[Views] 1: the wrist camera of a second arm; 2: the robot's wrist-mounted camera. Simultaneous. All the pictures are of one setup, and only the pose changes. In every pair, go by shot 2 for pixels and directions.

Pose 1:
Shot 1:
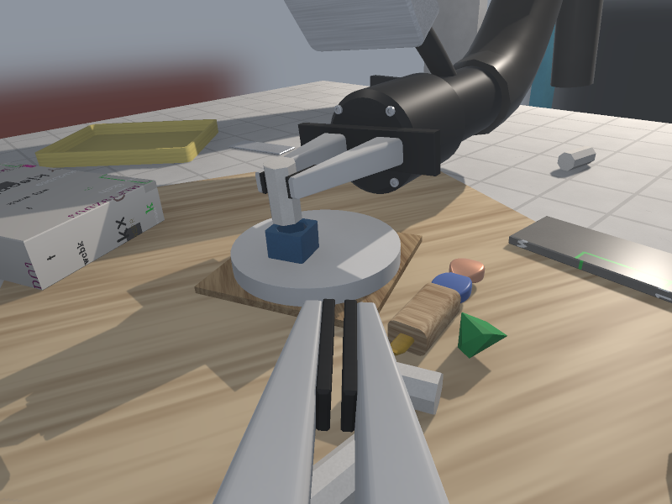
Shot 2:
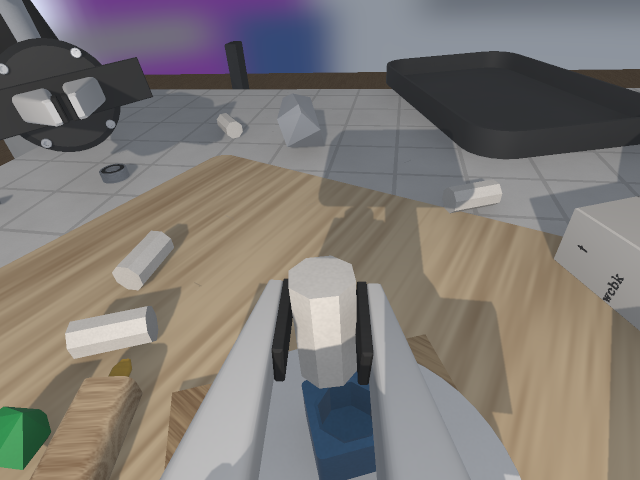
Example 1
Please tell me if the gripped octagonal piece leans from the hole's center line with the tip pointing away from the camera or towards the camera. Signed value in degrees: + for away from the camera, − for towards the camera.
-4
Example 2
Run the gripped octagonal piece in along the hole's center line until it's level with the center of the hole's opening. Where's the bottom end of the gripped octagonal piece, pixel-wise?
(329, 381)
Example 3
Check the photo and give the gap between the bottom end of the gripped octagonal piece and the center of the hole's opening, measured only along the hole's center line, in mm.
8 mm

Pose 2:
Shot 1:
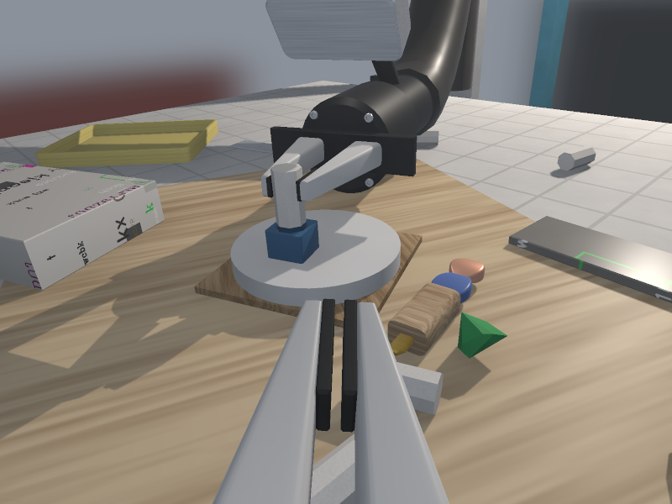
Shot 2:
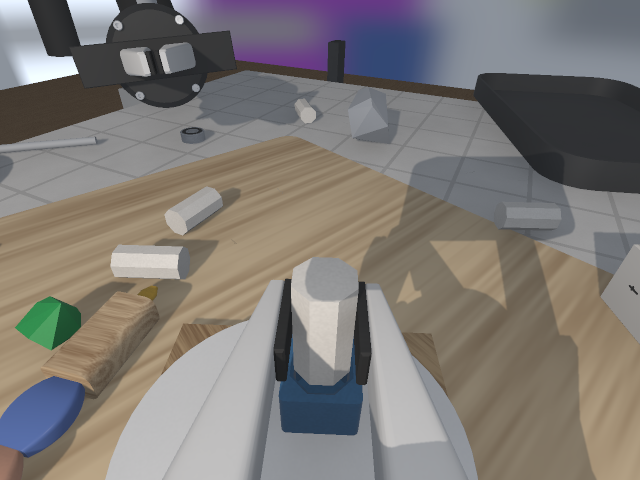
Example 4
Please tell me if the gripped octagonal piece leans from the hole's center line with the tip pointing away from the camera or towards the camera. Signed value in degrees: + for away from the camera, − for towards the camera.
0
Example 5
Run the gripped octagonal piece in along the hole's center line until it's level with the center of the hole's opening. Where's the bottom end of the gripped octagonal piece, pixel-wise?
(321, 365)
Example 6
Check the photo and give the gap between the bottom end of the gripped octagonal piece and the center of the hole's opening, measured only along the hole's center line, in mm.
2 mm
